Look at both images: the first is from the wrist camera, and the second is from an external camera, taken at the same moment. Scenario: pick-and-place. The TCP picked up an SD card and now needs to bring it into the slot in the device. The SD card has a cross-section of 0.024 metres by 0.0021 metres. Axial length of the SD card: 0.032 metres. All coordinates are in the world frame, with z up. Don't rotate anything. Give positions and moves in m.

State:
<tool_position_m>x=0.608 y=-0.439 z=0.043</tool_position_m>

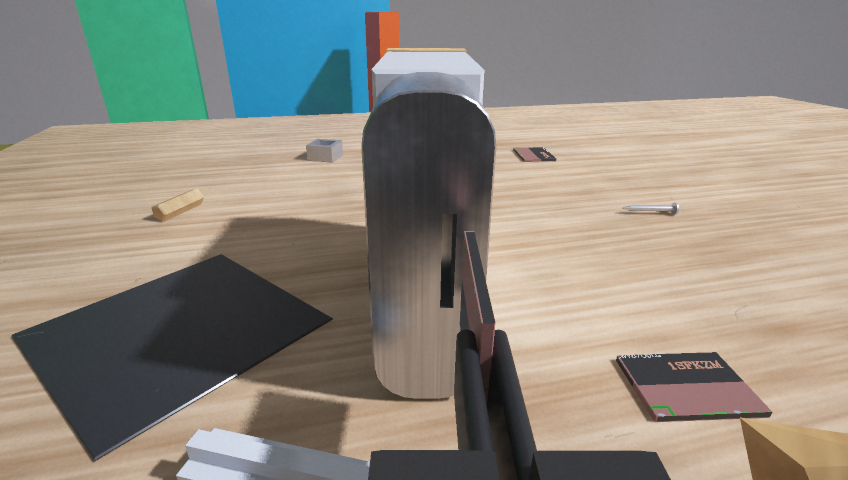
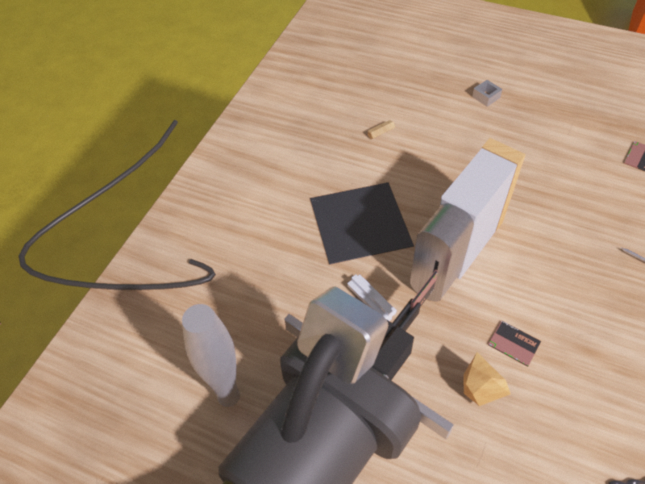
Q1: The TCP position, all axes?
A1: x=0.608 y=-0.439 z=0.043
